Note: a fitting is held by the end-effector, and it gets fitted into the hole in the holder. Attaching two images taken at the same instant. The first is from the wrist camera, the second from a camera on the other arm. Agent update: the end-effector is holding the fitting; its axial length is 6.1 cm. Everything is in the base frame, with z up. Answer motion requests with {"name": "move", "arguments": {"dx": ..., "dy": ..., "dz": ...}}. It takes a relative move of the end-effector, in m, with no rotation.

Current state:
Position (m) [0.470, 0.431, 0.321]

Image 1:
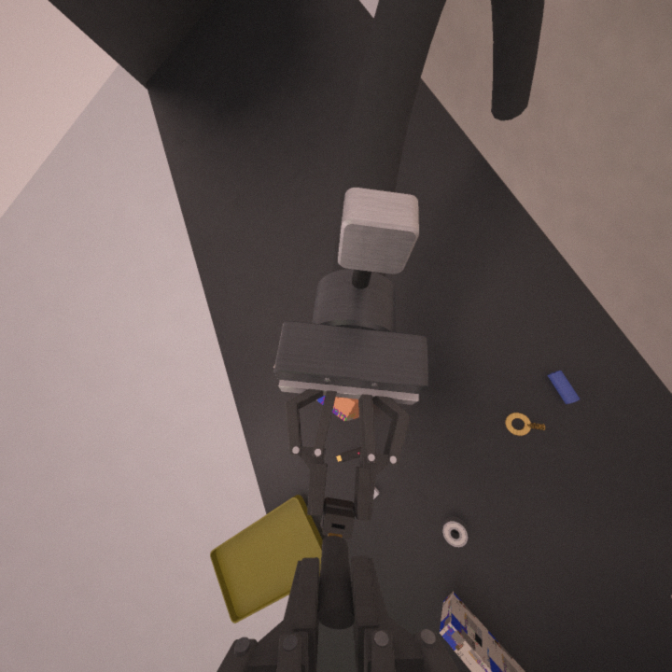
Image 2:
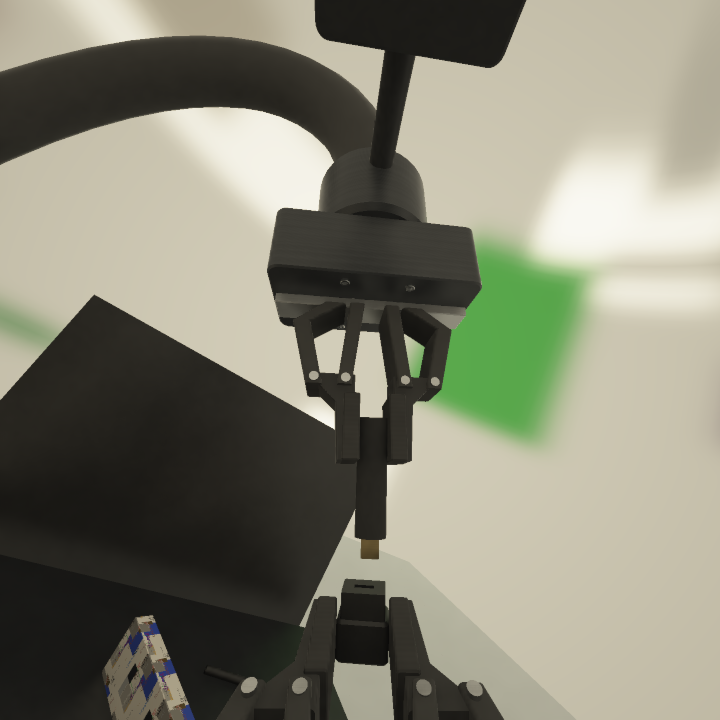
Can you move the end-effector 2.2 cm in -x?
{"name": "move", "arguments": {"dx": -0.022, "dy": 0.000, "dz": 0.000}}
